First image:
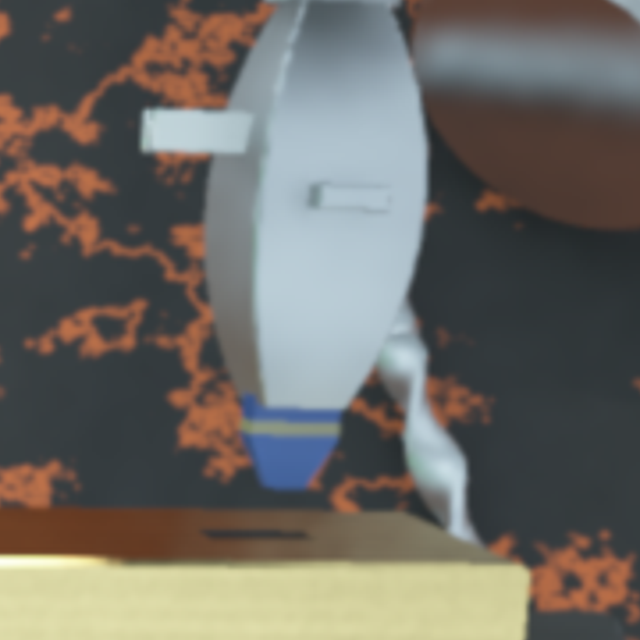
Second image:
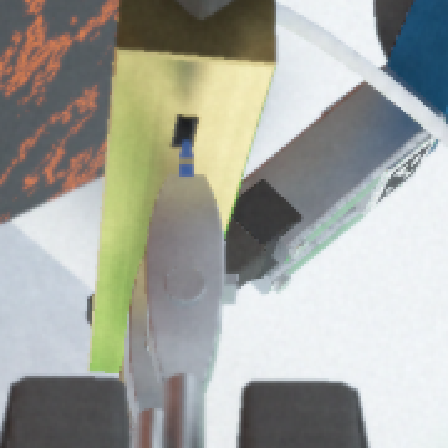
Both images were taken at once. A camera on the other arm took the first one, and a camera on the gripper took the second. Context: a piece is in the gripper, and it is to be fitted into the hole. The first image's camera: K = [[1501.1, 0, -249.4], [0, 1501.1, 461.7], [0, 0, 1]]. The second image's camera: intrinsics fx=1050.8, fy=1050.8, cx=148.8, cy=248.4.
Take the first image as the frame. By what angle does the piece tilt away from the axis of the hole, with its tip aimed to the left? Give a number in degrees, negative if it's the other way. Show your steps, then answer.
Tip at (283, 487)
20 mm back along its center line: (317, 146)
If it were straight, that would be at (307, 146)
The difference has a component of 10.3 px to the right
At about 18.47 px/mm, that's 10.3 / 18.47 = 0.6 mm
Its rear end leans asin(0.6 / 20) = 2° that way, so its tip points to the left
Answer: 2
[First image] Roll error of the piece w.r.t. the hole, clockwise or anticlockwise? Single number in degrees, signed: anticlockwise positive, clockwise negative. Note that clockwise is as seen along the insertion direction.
6
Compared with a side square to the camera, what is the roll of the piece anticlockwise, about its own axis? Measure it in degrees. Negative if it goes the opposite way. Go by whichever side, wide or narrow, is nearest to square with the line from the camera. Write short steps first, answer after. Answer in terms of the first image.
Across its tip, its midline runs from (264, 486) to (302, 487)
Square to the camera, that would run from (262, 485) to (304, 488)
So it's rolled about 26° anticlockwise
Answer: 26
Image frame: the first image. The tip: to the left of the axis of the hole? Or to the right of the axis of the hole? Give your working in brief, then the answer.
Tip at (283, 487), hole at (255, 534)
Gap along the axis ≈ 2.9 mm
Pushed straight in, it lands at (280, 535)
Its miss has a component of 24.7 px to the right
Scale that way ≈ 17.57 px/mm
Offset = 24.7 / 17.57 = 1.4 mm
Answer: right
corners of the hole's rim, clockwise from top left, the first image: (203, 530), (297, 531), (308, 538), (213, 537)
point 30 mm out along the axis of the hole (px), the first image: (289, 20)
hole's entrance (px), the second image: (184, 132)
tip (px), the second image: (186, 147)
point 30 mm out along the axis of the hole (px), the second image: (174, 389)
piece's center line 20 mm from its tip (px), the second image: (184, 315)
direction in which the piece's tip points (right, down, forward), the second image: [0.03, -0.87, 0.50]
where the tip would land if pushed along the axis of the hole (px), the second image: (187, 125)
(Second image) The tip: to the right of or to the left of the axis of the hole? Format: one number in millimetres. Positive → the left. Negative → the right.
-0.3
